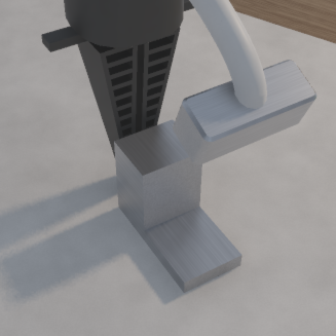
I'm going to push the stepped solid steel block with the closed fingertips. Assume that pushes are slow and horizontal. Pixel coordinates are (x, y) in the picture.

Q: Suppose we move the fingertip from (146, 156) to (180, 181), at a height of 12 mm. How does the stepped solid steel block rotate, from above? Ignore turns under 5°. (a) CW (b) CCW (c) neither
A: a
